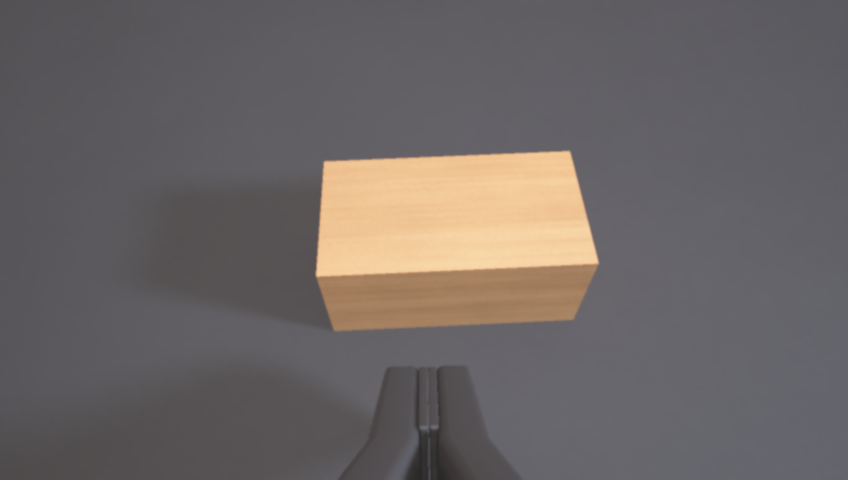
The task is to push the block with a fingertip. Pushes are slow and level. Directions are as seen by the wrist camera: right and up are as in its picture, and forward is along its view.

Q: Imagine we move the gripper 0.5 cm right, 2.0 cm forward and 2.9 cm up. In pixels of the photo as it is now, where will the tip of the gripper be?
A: (447, 264)

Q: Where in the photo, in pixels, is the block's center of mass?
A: (450, 242)

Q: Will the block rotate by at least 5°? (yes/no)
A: no
